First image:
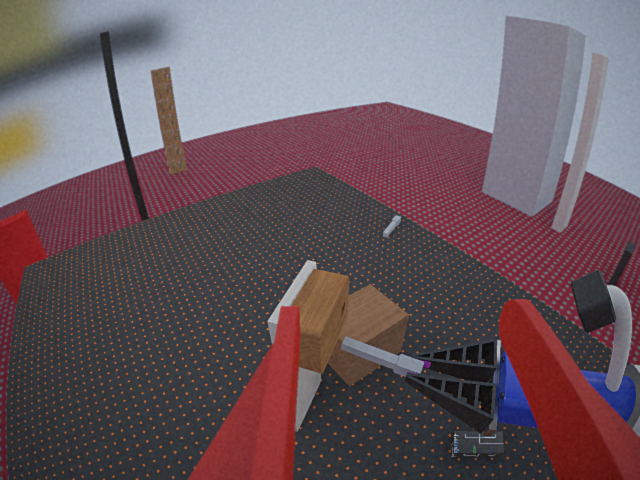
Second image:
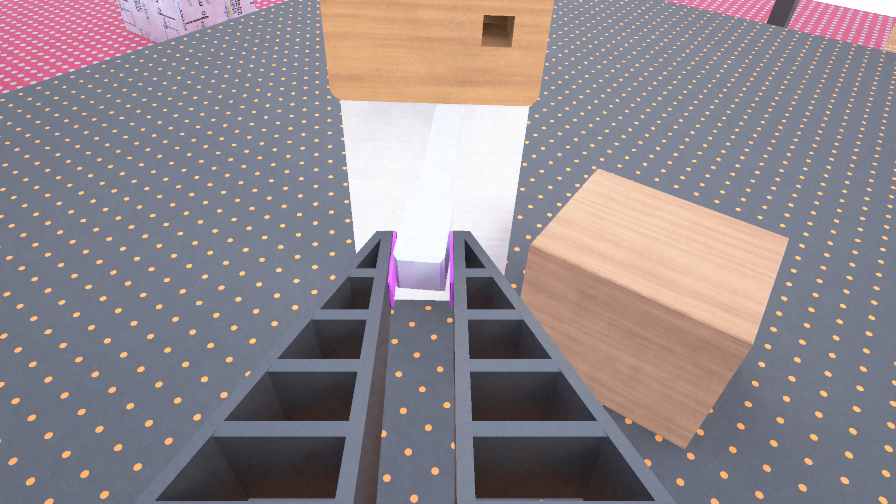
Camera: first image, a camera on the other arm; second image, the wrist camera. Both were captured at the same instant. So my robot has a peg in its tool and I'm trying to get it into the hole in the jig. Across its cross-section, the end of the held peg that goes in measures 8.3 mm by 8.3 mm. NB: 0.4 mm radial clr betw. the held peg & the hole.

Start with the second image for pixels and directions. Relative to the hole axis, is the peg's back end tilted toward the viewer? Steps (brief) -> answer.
If it were straight, the peg would be seen about 28° from end-on
It's seen about 32° from end-on
Its back end leans 32 - 28 = 4° away from the viewer, so its leading end points toward the viewer
Answer: no

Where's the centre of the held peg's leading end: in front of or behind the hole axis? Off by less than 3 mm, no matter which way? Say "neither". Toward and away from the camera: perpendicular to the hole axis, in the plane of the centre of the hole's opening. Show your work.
The second image: leading end at (450, 117), hole at (497, 31)
The first image: leading end at (343, 342), hole at (343, 309)
Let g be the gap along the axis, d the offset away from the second image's camera, and s the offset to the right in the second image
s ≈ -16.5 mm
In the second image it looks 21.3 mm out along the axis: 0.36 g + 0.93 d + 0.13 s = 21.3
In the first image it looks 7.0 mm out along the axis: 0.98 g + 0.16 d + 0.11 s = 7.0
Solving: g = 5.2 mm, d = 23.2 mm
Answer: behind

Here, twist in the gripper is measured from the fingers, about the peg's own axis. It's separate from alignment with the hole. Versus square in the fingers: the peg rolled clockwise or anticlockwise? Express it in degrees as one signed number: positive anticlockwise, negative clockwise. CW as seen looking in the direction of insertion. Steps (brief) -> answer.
Across its leading end, its midline runs from (436, 116) to (463, 118)
Square in the fingers, that would run from (436, 116) to (463, 118)
So it's rolled about 0°
Answer: 0

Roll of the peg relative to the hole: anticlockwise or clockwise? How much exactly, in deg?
anticlockwise, 2 degrees

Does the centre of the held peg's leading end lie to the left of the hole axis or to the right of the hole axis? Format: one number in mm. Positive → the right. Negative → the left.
-16.5

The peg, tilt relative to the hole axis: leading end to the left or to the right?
right

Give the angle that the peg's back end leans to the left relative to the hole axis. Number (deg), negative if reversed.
7
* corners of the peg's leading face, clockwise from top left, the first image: (345, 336), (345, 342), (341, 349), (341, 343)
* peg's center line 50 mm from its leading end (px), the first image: (400, 364)
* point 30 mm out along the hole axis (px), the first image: (379, 317)
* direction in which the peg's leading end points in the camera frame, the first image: [-0.89, -0.29, 0.34]
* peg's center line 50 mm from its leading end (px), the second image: (429, 224)
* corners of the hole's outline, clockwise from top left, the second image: (483, 14), (515, 16), (511, 47), (481, 46)
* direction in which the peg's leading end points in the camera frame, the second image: [0.11, -0.71, 0.69]
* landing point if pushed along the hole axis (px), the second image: (449, 109)
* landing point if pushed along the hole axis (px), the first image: (337, 341)
